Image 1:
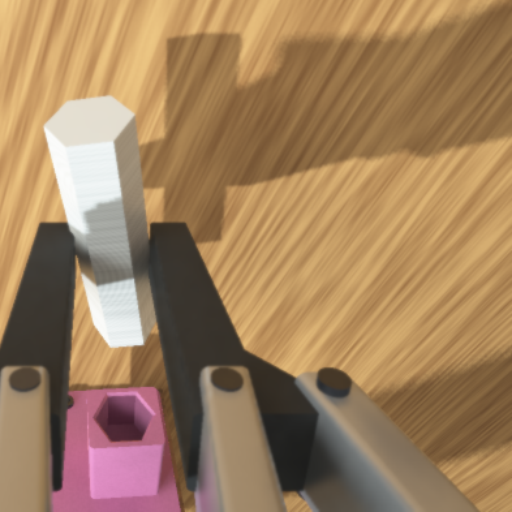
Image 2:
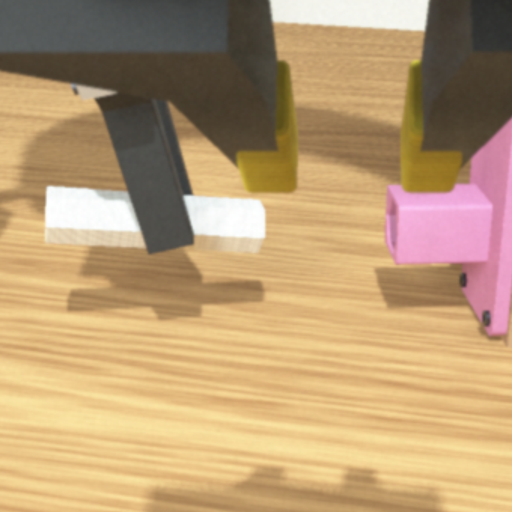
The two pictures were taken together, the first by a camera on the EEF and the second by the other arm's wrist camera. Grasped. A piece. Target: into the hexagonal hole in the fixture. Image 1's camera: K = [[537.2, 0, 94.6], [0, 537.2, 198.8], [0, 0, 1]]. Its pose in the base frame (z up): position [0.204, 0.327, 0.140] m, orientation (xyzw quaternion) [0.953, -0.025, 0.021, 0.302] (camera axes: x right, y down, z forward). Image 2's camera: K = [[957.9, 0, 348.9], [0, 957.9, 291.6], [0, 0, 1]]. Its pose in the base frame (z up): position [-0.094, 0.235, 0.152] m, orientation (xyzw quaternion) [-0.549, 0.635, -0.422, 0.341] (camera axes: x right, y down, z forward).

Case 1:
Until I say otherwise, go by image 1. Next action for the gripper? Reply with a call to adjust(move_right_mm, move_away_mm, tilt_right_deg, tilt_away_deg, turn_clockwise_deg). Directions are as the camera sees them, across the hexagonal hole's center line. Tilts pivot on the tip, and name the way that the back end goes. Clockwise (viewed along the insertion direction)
adjust(0.7, 0.5, 7, 9, -3)
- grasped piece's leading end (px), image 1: [125, 321]
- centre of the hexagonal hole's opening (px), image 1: [124, 416]
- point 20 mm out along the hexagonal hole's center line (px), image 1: [125, 378]
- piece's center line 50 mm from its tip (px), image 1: [102, 192]
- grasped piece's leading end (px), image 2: [258, 226]
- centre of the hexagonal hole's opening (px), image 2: [391, 224]
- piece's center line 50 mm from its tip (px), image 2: [108, 218]
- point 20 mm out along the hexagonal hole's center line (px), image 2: [334, 225]
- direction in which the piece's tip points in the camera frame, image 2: [0.95, 0.03, 0.32]
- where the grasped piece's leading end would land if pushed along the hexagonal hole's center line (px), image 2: [392, 224]
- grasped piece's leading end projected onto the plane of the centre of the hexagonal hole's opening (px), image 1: [122, 417]
